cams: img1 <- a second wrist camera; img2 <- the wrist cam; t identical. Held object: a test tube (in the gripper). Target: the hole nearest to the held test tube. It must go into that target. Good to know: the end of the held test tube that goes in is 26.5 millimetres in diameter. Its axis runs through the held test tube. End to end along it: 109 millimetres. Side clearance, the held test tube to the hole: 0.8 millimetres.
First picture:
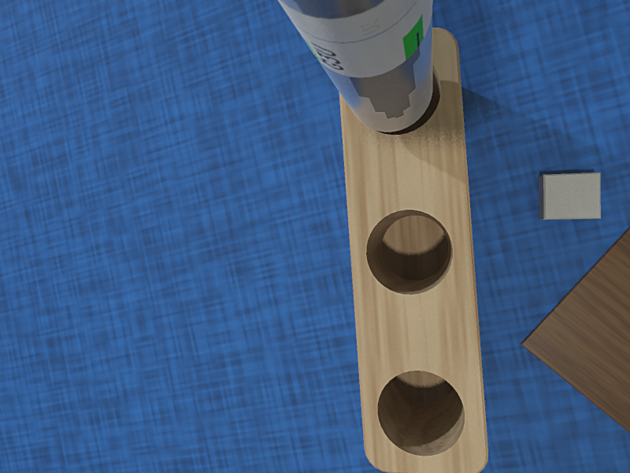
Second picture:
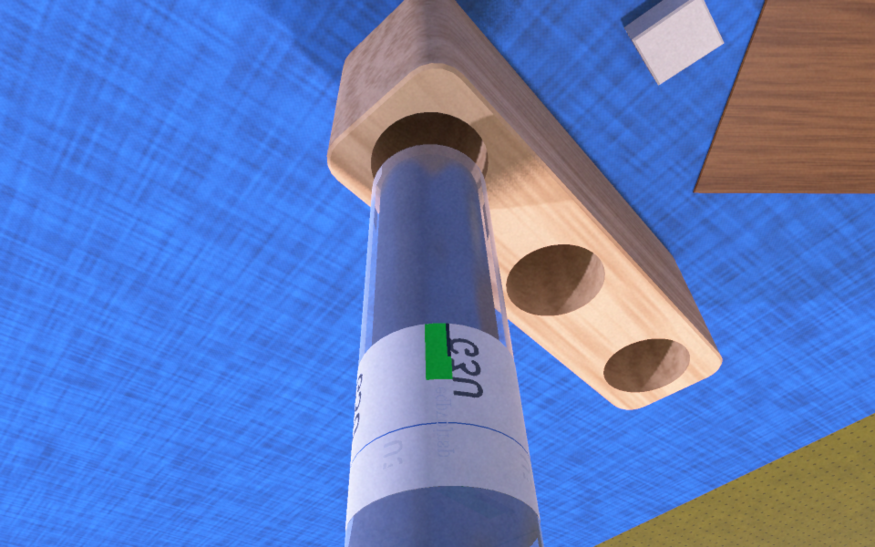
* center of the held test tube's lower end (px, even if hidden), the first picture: (389, 90)
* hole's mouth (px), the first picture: (397, 92)
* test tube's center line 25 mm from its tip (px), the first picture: (381, 62)
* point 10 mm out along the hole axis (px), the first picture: (394, 83)
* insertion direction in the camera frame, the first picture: [0.25, -0.01, 0.97]
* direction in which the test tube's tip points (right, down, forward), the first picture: [0.25, -0.01, 0.97]
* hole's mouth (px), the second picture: (429, 165)
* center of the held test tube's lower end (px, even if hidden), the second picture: (429, 191)
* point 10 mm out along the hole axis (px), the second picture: (430, 189)
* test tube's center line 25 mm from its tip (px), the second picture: (432, 263)
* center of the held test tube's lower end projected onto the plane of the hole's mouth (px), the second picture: (428, 173)
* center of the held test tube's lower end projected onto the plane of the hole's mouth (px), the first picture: (392, 97)
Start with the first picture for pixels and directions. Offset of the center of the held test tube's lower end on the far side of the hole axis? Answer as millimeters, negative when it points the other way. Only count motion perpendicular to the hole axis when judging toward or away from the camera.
-1.1
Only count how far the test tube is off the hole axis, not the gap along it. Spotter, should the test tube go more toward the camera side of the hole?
No
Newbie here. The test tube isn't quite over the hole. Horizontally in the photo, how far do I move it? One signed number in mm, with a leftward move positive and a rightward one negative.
-2.0 mm
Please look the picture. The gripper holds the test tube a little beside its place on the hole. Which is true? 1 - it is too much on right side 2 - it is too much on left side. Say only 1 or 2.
2
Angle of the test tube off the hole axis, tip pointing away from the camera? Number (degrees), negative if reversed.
0
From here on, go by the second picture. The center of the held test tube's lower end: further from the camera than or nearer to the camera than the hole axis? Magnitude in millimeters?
2.3 mm further
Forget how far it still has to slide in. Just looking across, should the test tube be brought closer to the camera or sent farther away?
closer
